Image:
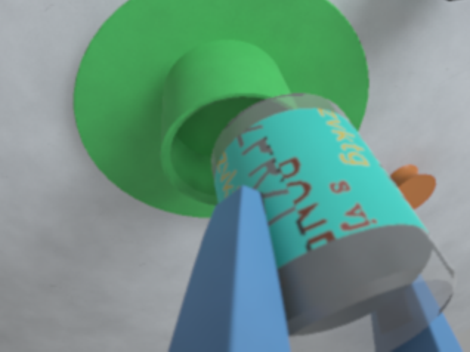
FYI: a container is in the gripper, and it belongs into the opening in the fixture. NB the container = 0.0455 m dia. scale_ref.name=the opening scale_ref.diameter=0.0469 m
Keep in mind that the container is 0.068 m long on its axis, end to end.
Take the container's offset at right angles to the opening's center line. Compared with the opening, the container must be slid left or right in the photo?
Left
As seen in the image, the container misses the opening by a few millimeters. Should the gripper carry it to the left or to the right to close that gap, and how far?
To the left, 15.0 mm
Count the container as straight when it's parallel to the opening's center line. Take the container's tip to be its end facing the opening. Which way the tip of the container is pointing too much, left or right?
It points too much to the left.
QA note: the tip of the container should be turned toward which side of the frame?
Right
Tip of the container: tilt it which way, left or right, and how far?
2° to the right
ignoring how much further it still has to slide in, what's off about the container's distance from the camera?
it's too close
